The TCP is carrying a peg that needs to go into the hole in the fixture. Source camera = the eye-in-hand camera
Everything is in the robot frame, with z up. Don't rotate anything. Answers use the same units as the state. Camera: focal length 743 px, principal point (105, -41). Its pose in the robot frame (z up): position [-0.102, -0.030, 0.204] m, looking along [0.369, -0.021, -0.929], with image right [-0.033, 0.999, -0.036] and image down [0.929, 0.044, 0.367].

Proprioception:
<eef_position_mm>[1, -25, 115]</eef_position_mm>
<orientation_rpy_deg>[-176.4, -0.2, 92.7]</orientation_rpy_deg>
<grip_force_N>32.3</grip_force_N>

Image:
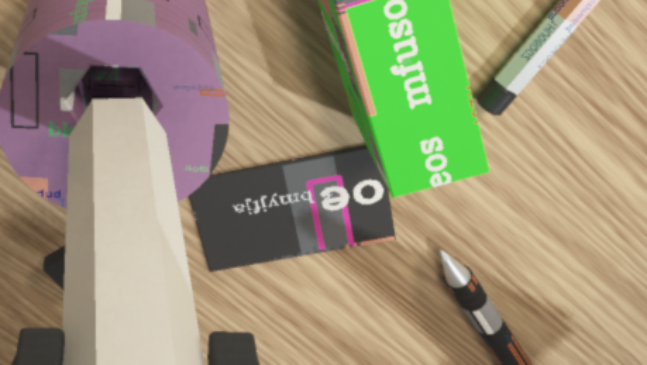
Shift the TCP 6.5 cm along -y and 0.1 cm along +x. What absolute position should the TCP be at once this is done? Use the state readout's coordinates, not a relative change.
[2, -90, 115]
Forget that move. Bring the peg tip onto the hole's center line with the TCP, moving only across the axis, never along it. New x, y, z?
[-2, -26, 115]
